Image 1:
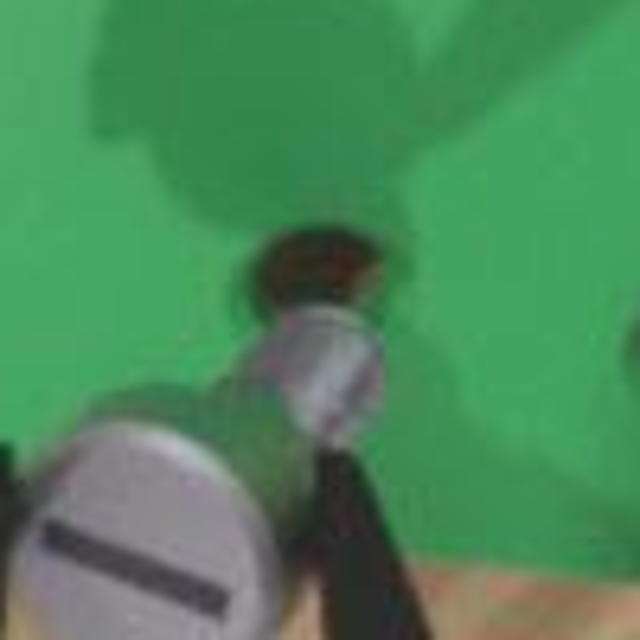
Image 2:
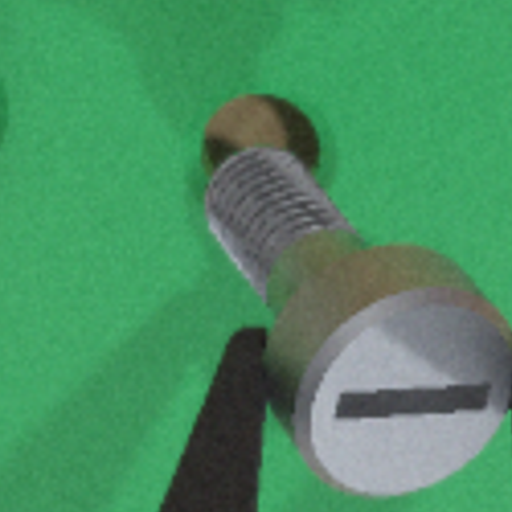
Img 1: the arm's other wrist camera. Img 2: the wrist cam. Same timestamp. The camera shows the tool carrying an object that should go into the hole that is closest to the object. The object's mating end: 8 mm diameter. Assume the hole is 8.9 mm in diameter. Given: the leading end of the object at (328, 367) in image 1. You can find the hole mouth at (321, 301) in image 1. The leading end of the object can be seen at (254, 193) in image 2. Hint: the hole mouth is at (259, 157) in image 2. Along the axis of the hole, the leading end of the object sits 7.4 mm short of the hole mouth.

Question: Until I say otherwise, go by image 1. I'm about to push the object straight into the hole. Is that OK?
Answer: Not yet. Swing the object's back end 22° right and 14° away from the camera, pivoting on its tip. Then slide it straight in.
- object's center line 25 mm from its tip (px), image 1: (156, 546)
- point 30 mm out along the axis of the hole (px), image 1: (345, 626)
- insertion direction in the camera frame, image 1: [0.02, -0.62, 0.78]
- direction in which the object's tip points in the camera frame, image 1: [0.41, -0.41, 0.81]
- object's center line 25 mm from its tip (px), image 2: (395, 378)
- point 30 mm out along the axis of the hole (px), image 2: (236, 301)
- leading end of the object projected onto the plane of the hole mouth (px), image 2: (259, 162)
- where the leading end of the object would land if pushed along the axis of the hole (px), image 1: (323, 296)
